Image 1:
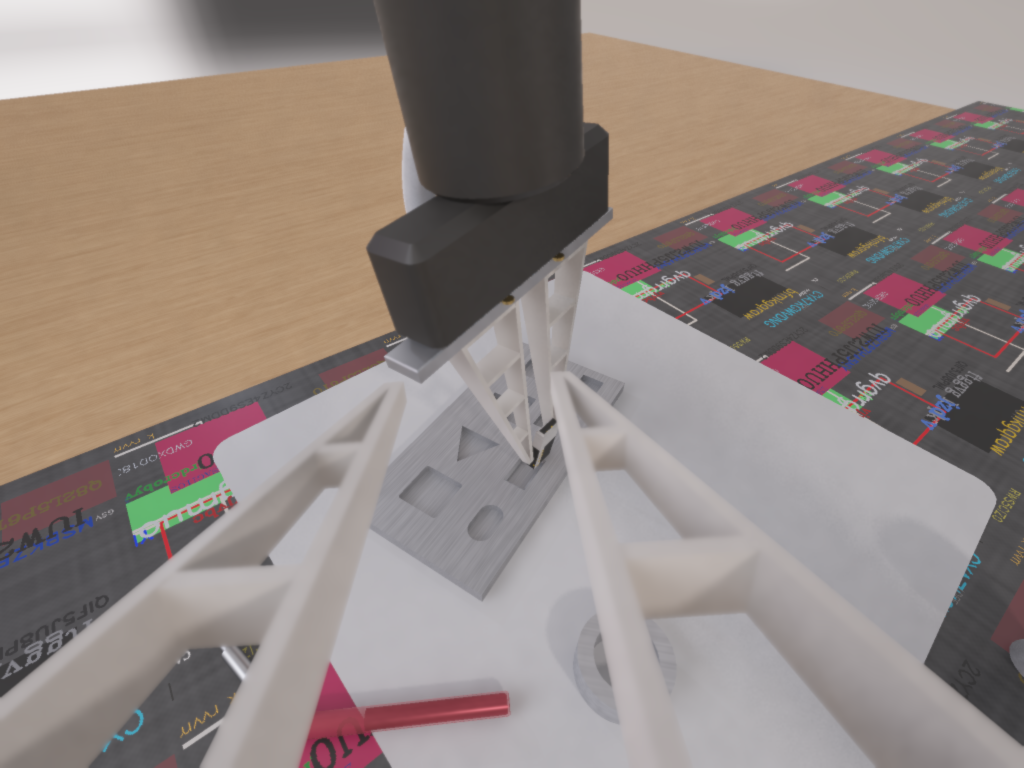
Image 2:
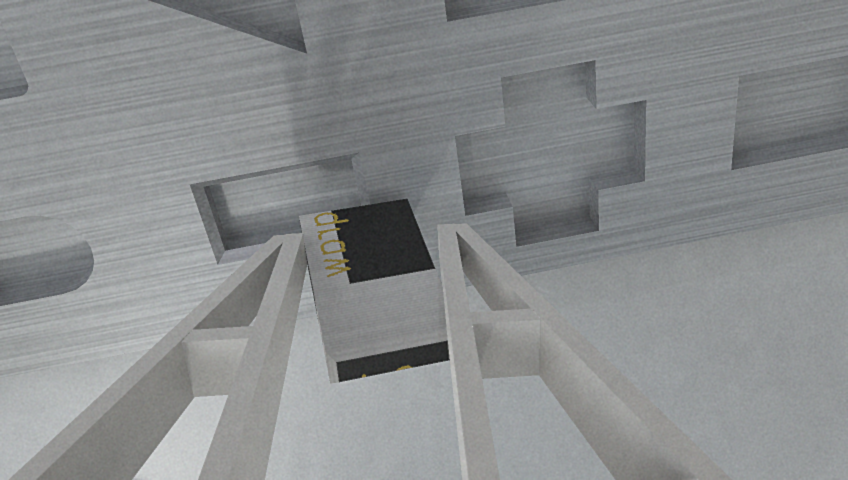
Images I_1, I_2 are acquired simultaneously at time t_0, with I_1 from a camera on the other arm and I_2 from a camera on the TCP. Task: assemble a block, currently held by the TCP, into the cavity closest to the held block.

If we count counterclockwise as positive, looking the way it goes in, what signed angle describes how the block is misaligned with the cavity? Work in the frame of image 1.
-6°

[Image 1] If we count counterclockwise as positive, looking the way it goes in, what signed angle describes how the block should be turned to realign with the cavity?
6°

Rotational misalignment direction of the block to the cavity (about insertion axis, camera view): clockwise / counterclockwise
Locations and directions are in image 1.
clockwise

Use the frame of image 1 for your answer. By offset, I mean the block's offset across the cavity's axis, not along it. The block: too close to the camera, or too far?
Too far

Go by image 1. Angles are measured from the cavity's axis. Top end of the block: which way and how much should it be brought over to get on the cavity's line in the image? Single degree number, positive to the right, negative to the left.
-9°

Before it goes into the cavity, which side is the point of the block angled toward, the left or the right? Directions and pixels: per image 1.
It's angled toward the left.

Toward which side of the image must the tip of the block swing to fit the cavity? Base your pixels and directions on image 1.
Right

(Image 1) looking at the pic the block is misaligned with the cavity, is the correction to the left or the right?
to the left

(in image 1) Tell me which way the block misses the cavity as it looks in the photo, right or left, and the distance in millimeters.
Right, 6.6 millimeters

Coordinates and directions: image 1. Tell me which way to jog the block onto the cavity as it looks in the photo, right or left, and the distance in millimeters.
Left, 6.6 millimeters
